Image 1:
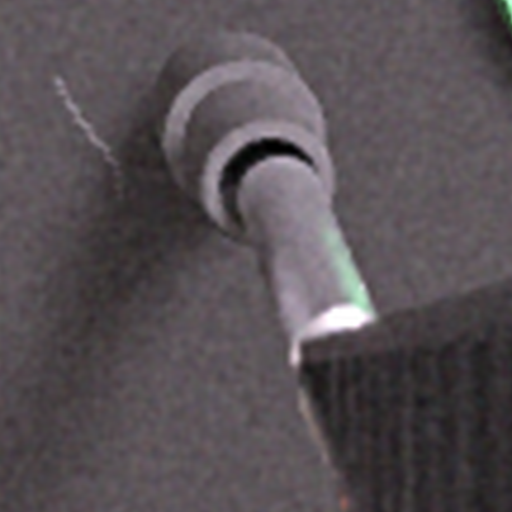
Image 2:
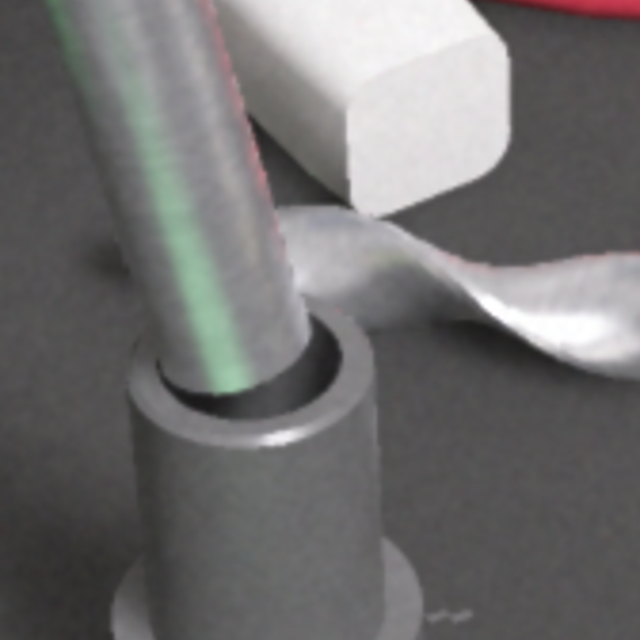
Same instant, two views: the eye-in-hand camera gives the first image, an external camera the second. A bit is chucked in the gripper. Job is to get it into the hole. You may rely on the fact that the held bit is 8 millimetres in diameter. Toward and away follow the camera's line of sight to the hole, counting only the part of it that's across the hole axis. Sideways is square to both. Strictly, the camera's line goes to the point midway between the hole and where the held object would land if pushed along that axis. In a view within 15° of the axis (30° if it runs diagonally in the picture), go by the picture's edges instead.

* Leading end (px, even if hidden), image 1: (277, 190)
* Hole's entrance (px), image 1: (268, 186)
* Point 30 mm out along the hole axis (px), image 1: (319, 285)
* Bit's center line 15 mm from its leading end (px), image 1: (306, 266)
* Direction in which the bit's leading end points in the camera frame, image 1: [-0.12, -0.26, 0.96]
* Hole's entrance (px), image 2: (249, 360)
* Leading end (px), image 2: (239, 355)
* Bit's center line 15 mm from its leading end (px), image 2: (165, 125)
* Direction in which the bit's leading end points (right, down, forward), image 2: [0.16, 0.76, 0.63]
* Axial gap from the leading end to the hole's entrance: 0.8 mm
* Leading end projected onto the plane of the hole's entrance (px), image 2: (239, 367)
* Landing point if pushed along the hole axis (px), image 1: (276, 188)
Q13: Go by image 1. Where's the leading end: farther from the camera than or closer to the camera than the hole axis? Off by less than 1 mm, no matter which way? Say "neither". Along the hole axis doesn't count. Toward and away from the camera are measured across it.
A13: neither
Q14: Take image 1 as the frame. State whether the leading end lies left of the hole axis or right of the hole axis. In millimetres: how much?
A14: 0.5 mm right
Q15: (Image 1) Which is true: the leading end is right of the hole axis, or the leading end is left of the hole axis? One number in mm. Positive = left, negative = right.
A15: -0.5
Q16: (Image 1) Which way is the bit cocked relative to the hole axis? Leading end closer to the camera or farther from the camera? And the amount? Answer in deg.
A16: 10.9 deg closer
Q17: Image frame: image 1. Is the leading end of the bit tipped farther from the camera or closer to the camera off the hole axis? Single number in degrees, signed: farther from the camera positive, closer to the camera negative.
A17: -10.9
